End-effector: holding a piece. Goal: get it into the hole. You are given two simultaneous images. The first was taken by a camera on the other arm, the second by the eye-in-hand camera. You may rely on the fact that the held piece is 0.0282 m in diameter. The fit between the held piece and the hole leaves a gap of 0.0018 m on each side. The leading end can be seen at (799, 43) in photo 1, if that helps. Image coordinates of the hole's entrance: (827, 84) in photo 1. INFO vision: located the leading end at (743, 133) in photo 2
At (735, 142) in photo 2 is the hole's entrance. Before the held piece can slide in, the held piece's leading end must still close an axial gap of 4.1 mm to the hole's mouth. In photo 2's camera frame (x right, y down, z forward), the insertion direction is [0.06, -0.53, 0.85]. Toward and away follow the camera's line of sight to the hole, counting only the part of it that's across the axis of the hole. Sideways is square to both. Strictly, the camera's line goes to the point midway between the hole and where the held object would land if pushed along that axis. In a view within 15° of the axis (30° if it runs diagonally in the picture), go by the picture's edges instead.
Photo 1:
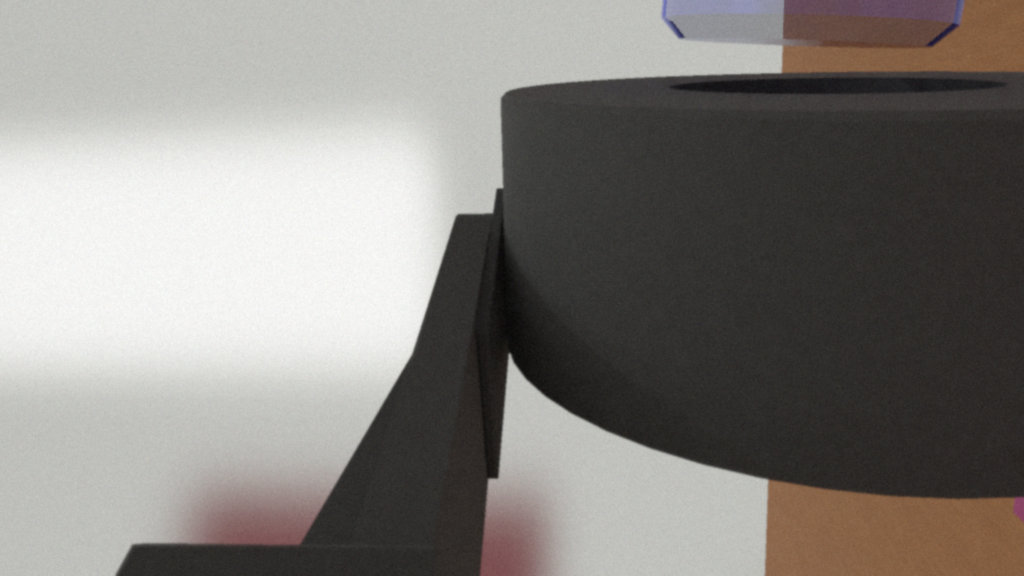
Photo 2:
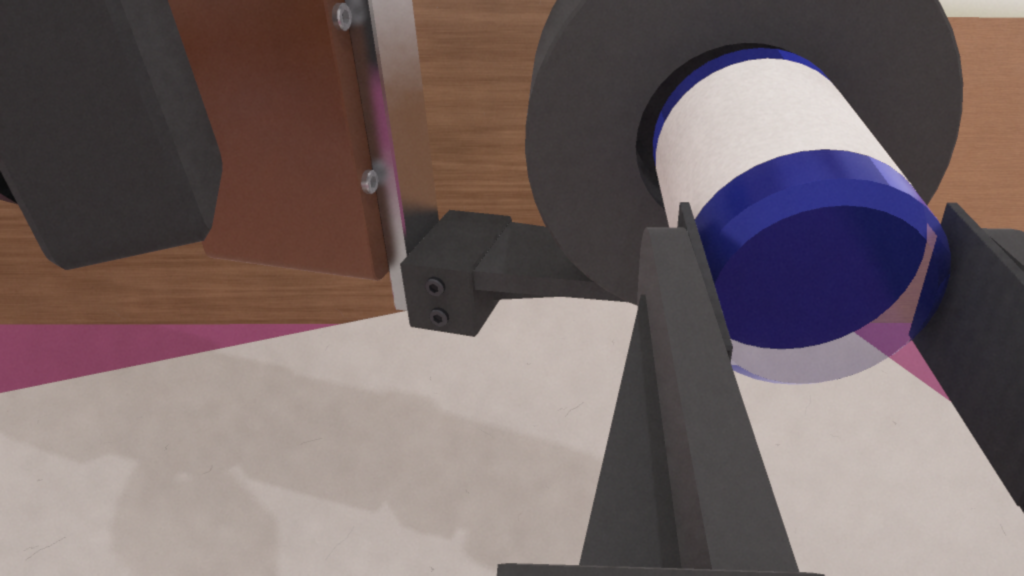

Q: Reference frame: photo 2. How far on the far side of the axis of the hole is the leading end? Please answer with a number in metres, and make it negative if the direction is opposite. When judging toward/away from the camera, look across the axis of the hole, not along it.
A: -0.0025
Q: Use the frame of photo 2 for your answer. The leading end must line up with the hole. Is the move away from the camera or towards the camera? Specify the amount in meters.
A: 0.0025 m away
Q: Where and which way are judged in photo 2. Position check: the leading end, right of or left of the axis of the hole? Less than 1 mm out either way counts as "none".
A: right
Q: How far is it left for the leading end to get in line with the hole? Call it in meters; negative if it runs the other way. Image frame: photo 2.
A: 0.0017
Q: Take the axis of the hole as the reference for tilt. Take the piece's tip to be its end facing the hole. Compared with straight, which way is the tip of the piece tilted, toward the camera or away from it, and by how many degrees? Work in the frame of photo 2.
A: Toward the camera, 4°
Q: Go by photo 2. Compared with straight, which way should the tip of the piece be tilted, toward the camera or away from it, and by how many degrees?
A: Away from the camera, 4°
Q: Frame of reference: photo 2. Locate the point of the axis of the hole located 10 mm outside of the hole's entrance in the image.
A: (747, 167)
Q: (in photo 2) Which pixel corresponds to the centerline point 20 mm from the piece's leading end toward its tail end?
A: (772, 196)
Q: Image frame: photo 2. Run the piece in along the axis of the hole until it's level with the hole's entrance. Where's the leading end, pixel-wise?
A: (738, 124)
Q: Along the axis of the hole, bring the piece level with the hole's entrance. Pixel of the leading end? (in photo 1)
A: (796, 85)
